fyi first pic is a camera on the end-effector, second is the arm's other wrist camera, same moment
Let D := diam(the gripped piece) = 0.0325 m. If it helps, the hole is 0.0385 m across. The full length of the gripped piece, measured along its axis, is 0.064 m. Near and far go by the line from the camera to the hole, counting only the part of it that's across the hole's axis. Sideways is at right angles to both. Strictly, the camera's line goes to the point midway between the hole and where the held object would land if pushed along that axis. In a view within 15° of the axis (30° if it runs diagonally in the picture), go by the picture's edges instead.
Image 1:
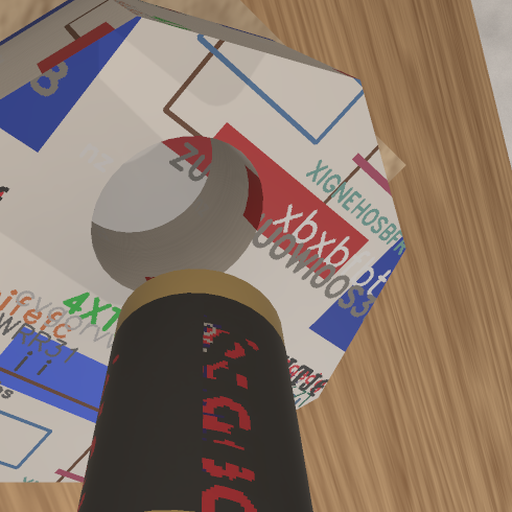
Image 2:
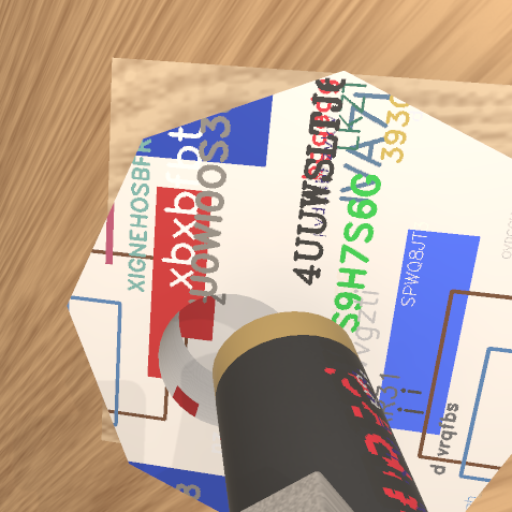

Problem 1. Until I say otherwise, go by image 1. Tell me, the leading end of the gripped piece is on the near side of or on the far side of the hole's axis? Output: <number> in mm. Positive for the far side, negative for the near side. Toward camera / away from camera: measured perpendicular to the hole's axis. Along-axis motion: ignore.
14

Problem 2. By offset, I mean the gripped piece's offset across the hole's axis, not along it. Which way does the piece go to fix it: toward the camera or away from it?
Toward the camera, 14 mm.

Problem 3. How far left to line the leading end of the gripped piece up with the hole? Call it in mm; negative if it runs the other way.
-9

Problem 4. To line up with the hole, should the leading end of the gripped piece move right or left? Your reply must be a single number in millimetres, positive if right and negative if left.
9

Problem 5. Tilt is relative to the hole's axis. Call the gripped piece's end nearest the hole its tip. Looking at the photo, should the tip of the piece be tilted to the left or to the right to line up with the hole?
To the left.

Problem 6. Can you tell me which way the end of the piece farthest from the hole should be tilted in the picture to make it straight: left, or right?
Right
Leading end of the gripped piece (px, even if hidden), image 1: (198, 329)
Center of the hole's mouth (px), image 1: (179, 220)
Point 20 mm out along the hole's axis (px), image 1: (216, 273)
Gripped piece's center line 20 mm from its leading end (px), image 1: (196, 405)
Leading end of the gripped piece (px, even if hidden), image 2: (282, 361)
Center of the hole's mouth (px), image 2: (229, 363)
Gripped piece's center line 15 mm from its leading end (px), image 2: (296, 412)
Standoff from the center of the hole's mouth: 16 mm
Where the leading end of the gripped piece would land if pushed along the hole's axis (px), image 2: (283, 334)
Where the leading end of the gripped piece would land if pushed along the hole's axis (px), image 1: (171, 284)
